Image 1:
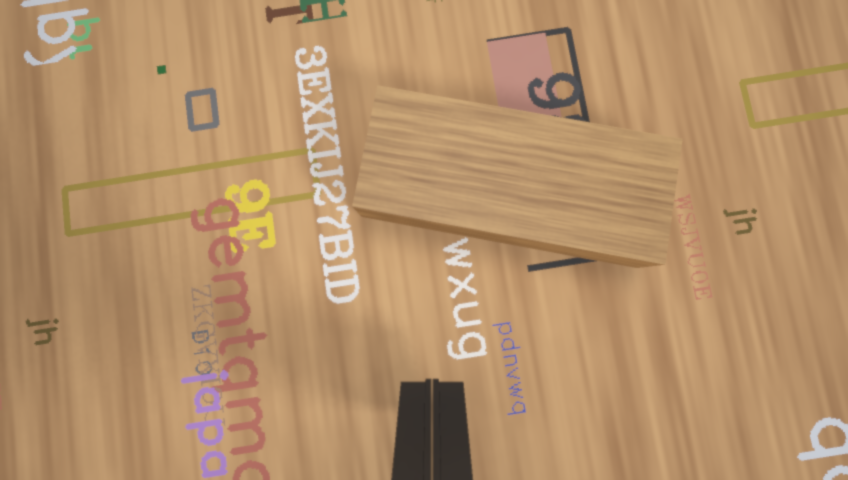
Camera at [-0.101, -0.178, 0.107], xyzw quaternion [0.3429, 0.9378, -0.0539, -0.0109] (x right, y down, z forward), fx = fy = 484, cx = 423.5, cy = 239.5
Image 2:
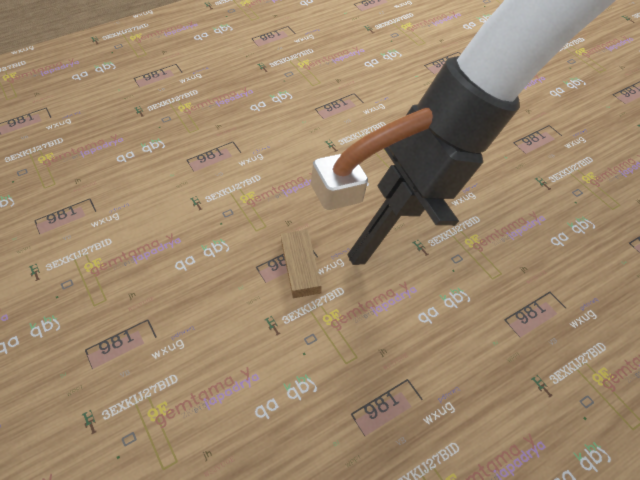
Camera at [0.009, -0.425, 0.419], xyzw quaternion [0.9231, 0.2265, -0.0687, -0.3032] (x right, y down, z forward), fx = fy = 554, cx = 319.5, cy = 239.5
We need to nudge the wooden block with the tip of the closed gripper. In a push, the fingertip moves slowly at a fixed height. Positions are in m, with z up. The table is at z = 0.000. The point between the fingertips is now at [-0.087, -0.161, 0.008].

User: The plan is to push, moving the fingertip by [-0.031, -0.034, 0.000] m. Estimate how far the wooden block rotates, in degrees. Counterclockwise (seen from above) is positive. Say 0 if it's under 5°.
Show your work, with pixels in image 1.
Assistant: The push goes from [432, 407] to [437, 179].
In image 1, it goes mostly up.
The center of mass is at [512, 180].
The push's line passes left of the center of mass.
Pushing up, left of the center of mass, turns it clockwise.
Answer: -25

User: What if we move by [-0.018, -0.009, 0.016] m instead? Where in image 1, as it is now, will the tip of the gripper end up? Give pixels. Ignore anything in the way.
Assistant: [480, 315]
